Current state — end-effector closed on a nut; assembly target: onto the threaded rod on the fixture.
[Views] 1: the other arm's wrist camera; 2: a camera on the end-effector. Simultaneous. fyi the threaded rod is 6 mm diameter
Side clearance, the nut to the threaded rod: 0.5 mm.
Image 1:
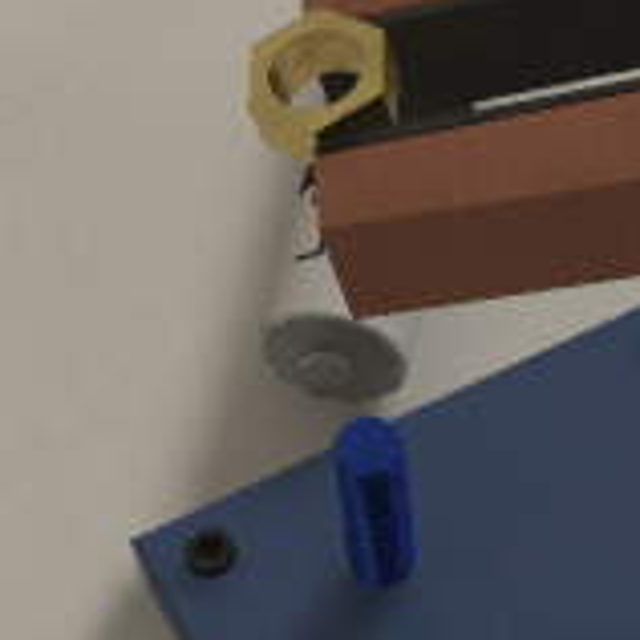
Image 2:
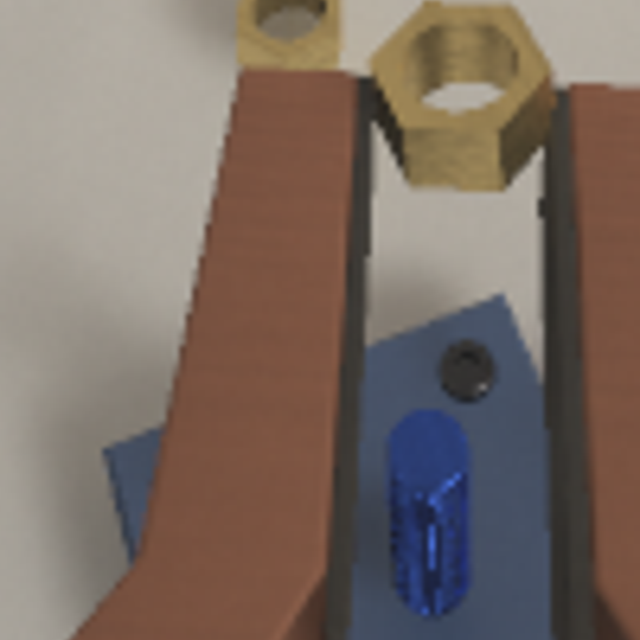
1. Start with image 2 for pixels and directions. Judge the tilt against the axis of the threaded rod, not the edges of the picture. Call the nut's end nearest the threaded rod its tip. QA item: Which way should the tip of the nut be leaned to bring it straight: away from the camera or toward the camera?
The tip should be leaned 10.2° away from the camera.
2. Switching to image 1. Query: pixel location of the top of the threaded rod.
[368, 443]
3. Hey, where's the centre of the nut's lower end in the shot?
[333, 110]
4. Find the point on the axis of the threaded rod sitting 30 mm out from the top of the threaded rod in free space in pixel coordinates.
[342, 220]
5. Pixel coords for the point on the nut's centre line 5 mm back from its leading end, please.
[316, 69]
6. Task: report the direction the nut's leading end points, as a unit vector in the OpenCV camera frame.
[0.14, 0.53, 0.83]
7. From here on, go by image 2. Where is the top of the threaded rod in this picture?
[427, 448]
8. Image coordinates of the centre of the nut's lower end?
[465, 127]
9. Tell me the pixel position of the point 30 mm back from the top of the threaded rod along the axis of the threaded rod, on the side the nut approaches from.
[418, 206]
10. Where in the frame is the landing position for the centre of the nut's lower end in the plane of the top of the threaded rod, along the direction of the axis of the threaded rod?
[471, 453]
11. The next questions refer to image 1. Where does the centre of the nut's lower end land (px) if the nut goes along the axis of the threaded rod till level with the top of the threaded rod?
[368, 412]
